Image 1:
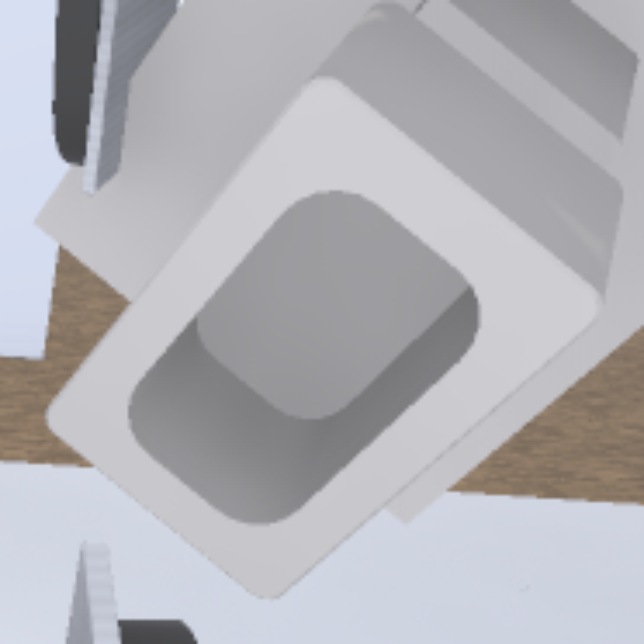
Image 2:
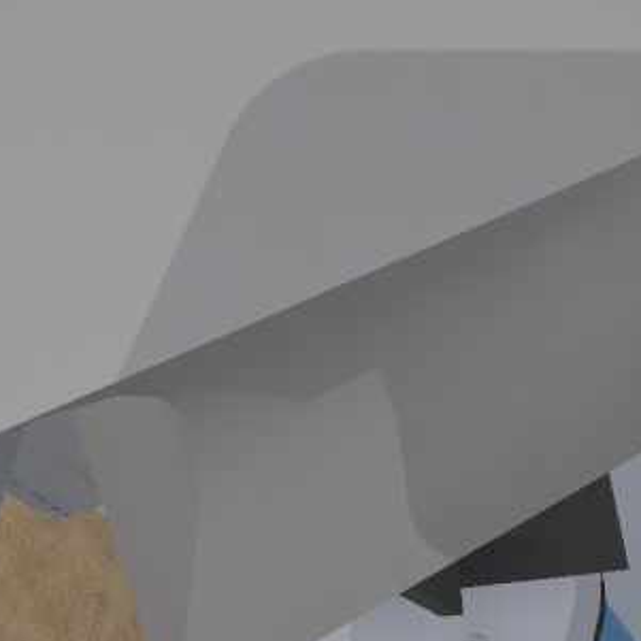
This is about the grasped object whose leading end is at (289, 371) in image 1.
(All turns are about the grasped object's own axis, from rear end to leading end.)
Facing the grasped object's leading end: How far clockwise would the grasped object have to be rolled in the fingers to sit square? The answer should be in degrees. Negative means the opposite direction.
-29
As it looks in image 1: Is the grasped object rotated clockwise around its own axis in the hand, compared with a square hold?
Yes
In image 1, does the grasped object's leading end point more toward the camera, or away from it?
Toward
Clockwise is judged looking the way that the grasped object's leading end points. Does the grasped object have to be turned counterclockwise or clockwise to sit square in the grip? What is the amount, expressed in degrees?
29° clockwise
